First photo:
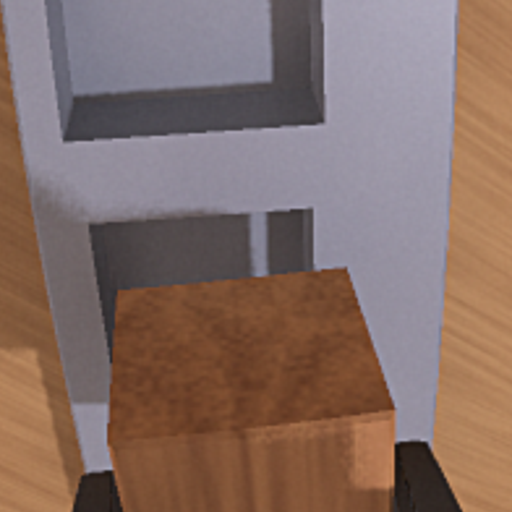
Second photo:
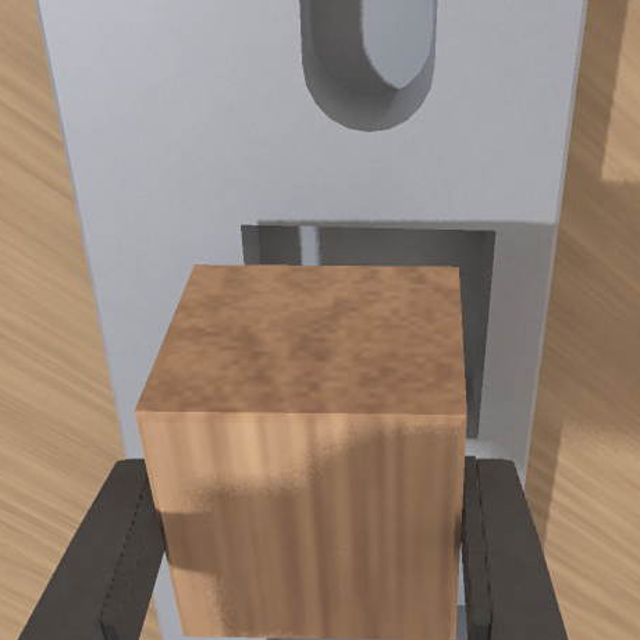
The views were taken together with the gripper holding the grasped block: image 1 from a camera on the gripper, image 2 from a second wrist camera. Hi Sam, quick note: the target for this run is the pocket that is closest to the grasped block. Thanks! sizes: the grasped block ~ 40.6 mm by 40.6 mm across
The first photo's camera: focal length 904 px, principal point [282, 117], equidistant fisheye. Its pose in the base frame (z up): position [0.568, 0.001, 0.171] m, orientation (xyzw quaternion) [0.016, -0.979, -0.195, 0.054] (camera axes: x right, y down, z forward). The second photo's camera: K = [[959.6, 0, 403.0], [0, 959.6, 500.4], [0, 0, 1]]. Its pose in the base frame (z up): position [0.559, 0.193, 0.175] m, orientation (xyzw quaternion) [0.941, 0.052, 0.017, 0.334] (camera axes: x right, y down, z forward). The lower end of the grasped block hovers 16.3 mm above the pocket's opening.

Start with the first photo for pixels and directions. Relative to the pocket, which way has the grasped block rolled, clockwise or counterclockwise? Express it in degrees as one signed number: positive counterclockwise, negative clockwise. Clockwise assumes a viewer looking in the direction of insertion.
1
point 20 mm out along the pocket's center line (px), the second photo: [364, 400]
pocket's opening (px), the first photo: [208, 309]
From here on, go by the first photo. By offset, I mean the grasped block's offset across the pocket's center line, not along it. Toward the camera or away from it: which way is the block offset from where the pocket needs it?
Away
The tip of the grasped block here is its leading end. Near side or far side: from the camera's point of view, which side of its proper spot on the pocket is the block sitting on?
Far side
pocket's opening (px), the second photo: [368, 340]
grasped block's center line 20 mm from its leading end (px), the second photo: [323, 446]
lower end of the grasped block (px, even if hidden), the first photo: [241, 367]
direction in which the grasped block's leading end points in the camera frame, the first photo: [-0.11, -0.37, 0.92]
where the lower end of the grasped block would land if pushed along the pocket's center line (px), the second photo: [338, 327]
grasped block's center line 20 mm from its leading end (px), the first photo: [250, 437]
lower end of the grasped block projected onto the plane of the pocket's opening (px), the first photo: [236, 317]
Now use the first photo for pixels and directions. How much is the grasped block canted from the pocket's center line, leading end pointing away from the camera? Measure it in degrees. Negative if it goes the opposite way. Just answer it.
1
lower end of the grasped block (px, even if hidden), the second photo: [333, 375]
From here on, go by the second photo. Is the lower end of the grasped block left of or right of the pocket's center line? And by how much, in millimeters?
6 mm left
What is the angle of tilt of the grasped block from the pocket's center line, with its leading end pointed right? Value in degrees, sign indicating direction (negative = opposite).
1
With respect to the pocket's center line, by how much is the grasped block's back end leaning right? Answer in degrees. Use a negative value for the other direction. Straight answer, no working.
-1
